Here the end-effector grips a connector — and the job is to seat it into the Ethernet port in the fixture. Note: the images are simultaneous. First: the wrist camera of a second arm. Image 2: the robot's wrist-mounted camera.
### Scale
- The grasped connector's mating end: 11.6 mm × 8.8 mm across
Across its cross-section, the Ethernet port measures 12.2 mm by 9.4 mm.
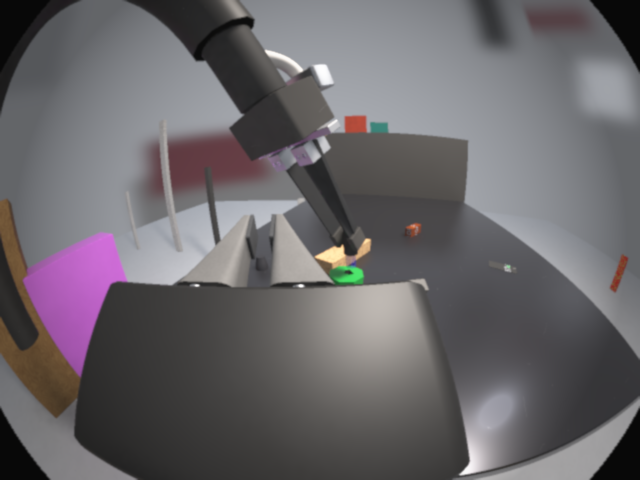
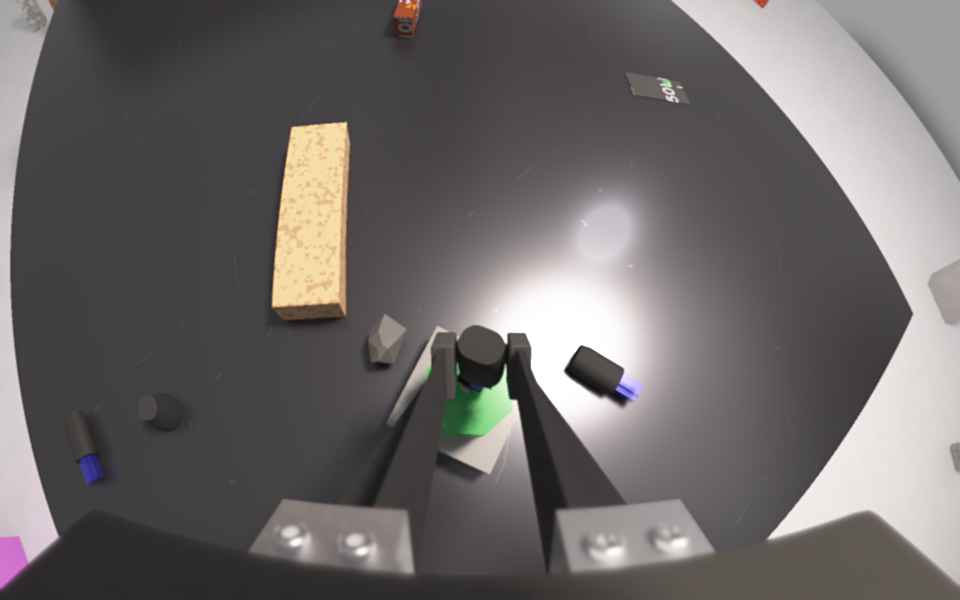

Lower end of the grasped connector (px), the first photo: [351, 266]
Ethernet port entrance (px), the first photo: [349, 272]
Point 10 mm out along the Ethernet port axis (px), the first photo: [349, 264]
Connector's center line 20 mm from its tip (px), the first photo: [350, 249]
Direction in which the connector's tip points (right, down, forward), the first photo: [0.07, 0.98, 0.21]
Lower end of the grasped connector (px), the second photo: [481, 378]
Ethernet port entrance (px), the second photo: [471, 379]
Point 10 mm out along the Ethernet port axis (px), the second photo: [474, 375]
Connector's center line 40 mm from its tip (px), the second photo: [481, 348]
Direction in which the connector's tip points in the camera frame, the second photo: [0.00, 0.40, 0.92]
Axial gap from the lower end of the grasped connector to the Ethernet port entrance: 8.7 mm
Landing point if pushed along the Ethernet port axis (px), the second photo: [478, 381]
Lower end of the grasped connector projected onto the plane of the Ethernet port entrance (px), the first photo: [350, 273]
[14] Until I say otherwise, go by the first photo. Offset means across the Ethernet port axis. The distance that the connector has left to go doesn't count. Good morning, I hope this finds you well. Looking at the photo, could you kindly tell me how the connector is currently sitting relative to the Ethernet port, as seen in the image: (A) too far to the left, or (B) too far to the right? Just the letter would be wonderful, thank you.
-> B
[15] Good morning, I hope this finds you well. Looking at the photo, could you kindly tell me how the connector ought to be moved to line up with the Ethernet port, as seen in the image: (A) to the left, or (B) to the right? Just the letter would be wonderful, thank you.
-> A
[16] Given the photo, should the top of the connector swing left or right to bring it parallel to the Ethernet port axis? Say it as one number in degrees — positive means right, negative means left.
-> 4
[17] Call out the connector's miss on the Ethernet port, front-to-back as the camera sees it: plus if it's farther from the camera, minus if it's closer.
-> -2.8 mm
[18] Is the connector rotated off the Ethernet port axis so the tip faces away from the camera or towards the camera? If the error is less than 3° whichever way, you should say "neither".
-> Towards
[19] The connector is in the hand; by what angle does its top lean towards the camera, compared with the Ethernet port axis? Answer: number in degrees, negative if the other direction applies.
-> -8
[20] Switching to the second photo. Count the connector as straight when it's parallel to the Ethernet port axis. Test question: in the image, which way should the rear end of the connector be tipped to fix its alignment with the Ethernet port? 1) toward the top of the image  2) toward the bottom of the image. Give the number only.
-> 2
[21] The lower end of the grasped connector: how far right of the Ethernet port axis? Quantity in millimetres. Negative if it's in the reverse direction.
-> 3.3
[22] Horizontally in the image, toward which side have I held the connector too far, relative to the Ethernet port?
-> The right.
